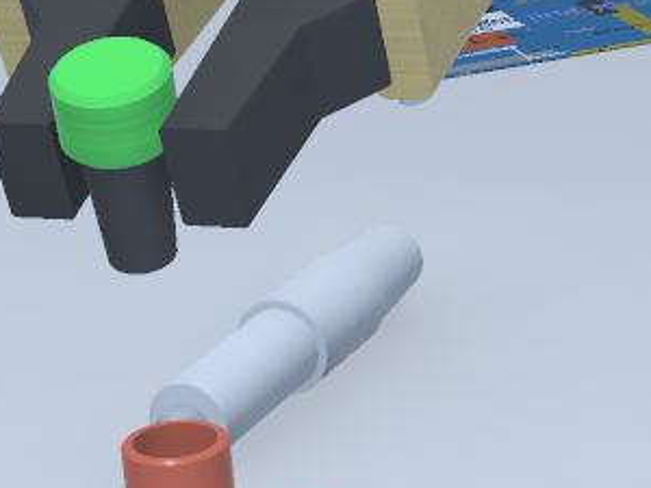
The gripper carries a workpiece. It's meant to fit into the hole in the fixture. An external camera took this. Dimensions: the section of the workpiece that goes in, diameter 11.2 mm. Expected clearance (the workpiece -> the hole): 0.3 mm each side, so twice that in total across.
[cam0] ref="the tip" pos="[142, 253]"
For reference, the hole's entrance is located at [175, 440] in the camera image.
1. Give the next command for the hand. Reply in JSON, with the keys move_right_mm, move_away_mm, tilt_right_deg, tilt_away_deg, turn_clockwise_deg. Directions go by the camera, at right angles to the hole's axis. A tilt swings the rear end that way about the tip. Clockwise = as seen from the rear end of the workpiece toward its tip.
{"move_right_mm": 1.6, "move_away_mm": -1.3, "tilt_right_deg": 3, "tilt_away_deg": 17, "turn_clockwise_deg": 0}
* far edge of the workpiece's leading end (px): [140, 233]
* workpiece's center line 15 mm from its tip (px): [125, 160]
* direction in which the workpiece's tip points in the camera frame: [0.14, 0.78, 0.61]
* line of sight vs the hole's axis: 67°
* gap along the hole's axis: 26.6 mm
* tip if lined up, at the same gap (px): [155, 255]
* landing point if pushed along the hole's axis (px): [162, 437]
